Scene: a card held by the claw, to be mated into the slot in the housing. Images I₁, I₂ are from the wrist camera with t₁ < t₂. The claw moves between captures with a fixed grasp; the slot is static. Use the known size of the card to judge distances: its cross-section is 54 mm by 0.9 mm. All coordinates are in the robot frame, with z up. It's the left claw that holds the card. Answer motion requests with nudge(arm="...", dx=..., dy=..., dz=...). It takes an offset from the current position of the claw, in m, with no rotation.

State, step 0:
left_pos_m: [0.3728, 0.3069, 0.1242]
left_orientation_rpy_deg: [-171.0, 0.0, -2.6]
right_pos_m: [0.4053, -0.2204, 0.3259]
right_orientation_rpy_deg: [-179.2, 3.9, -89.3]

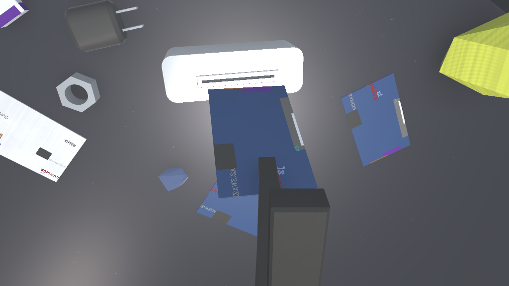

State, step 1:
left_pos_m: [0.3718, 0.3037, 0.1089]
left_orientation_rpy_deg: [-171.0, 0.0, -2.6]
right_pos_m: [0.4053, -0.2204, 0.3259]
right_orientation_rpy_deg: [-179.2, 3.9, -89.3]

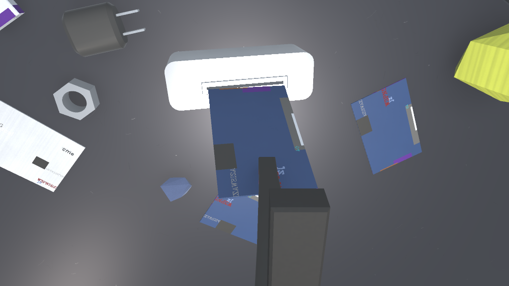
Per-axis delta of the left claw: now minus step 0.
[-0.0010, -0.0032, -0.0153]
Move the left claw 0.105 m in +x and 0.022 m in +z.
nudge(arm="left", dx=0.1050, dy=0.0000, dz=0.0220)
